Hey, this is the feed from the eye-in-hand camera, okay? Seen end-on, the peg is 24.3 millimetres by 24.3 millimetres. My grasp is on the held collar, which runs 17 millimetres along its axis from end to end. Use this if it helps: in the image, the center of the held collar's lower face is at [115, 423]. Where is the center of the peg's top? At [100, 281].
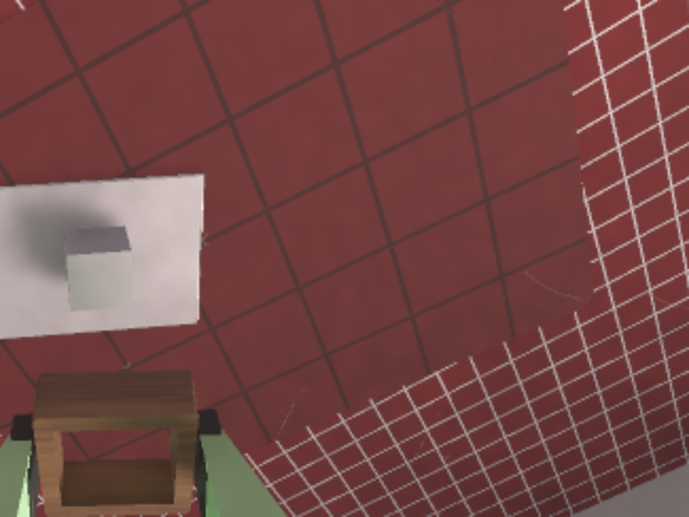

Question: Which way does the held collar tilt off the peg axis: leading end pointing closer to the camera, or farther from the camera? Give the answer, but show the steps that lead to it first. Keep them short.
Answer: Leading end at [115, 423]
10 mm back along its center line: [116, 450]
If it were straight, that would be at [119, 447]
The difference has a component of 2.8 px farther from the camera
At about 2.69 px/mm, that's 2.8 / 2.69 = 1.0 mm
Its tail end leans asin(1.0 / 10) = 6° that way, so its leading end points closer to the camera
So: closer
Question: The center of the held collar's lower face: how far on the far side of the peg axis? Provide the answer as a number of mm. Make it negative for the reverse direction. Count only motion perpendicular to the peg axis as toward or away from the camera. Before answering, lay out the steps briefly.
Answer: Leading end at [115, 423], peg at [100, 281]
Gap along the axis ≈ 86.4 mm
Pushed straight on, it lands at [91, 274]
Its miss has a component of 8.3 px closer to the camera
Scale that way ≈ 2.31 px/mm
Offset = 8.3 / 2.31 = 3.6 mm
So: -3.6
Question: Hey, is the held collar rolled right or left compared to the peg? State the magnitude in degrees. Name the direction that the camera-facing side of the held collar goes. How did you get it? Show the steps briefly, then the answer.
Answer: Across its leading end, its midline runs from [42, 425] to [188, 421]
Matched to the peg, that would run from [42, 425] to [188, 421]
So it's rolled about 0°
So: 0 degrees
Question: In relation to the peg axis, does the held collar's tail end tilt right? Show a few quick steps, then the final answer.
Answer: Leading end at [115, 423]
10 mm back along its center line: [116, 450]
If it were straight, that would be at [119, 447]
The difference has a component of 3.7 px left
At about 3.66 px/mm, that's 3.7 / 3.66 = 1.0 mm
Its tail end leans asin(1.0 / 10) = 6° that way, so its leading end points right
So: no
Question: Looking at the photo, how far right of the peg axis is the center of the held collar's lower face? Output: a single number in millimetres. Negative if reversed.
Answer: -2.9
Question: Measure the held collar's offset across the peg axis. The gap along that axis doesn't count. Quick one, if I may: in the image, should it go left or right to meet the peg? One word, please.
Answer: right
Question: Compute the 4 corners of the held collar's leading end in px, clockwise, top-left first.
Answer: [35, 372], [192, 368], [185, 468], [48, 472]
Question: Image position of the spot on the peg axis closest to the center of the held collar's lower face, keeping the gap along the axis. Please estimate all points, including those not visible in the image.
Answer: [127, 431]
